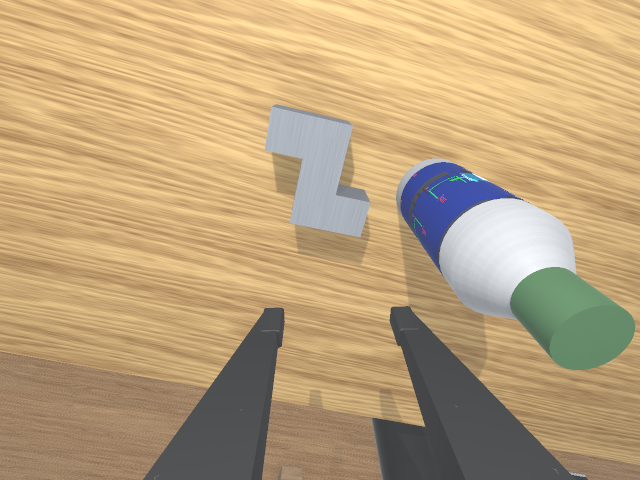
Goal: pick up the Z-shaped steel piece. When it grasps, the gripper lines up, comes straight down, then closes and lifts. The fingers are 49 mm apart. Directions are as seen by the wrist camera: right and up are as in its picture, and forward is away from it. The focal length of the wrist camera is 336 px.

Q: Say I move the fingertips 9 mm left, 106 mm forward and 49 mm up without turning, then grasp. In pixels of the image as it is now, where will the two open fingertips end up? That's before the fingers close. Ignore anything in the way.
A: (287, 221) and (350, 221)

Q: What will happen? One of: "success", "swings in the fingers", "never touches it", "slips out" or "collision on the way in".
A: collision on the way in

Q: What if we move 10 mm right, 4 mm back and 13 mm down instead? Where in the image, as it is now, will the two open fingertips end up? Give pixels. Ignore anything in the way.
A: (306, 345) and (414, 344)

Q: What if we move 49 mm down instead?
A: (284, 420) and (389, 418)

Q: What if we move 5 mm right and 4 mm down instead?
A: (294, 324) and (399, 323)
